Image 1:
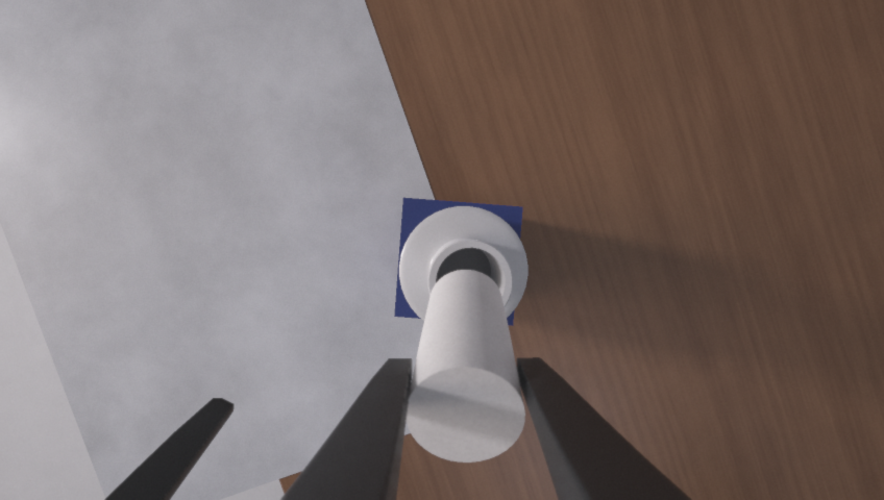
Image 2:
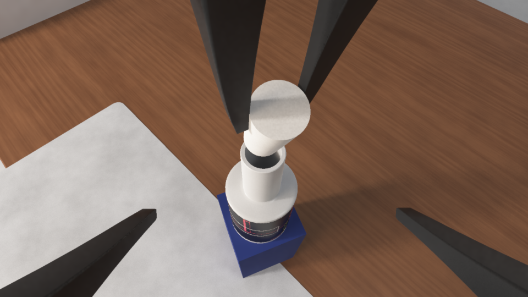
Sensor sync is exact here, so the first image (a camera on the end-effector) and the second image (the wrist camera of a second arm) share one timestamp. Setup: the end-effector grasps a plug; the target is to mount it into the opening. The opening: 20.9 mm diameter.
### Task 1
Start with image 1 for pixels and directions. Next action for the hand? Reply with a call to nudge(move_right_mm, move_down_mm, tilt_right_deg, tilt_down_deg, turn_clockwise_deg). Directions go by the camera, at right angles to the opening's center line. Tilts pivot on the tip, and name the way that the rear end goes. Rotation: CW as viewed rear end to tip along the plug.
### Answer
nudge(2.4, -3.2, 3, -21, 0)
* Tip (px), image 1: [465, 302]
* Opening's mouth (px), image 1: [470, 282]
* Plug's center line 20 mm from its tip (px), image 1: [465, 345]
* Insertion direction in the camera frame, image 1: [0.00, -0.03, 1.00]
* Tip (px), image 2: [262, 137]
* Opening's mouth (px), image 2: [263, 152]
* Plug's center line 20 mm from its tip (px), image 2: [269, 127]
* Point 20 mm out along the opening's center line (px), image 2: [264, 132]
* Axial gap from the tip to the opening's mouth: 21.1 mm
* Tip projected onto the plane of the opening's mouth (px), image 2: [262, 158]
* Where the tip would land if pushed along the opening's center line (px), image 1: [462, 292]

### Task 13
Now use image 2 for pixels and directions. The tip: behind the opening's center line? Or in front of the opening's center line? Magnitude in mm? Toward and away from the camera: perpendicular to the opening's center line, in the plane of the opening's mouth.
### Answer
4.0 mm in front

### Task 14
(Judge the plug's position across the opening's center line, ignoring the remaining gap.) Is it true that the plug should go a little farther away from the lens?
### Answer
Yes
